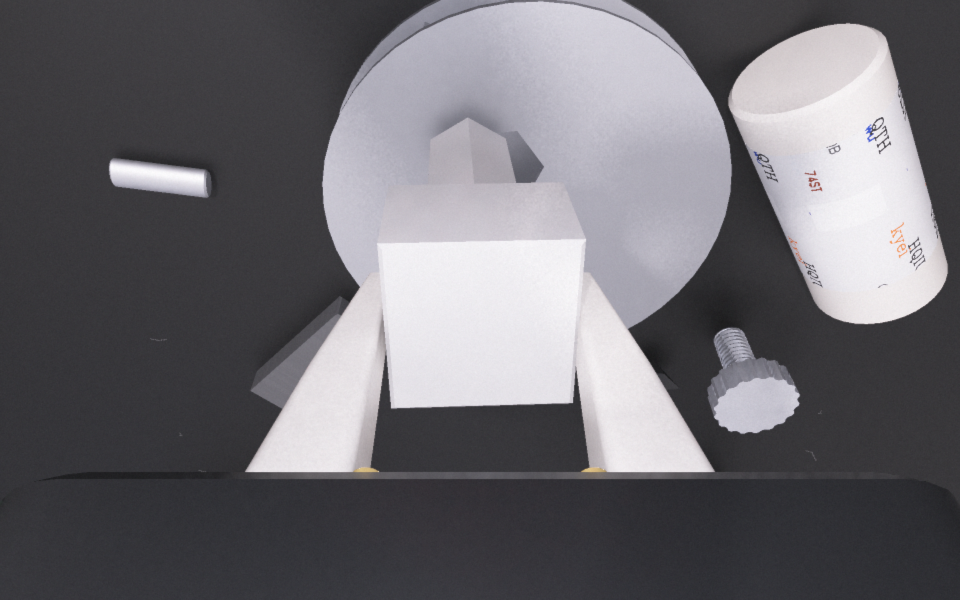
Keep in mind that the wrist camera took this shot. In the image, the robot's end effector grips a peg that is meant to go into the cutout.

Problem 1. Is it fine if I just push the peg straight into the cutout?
Not yet. Swing the peg's back end 2° left and 9° to the far side, pivoting on its tip. Twist it 24° clockwise, as seen from its back end. Shift the peg 10.4 mm right and 8.8 mm to the far side. Then slide it straight in.
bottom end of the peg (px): [468, 159]
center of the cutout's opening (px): [496, 171]
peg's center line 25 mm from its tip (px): [470, 185]
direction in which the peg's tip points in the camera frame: [-0.04, -0.51, 0.86]
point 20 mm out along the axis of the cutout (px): [497, 198]
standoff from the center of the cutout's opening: 7.4 mm
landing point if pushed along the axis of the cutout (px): [468, 150]
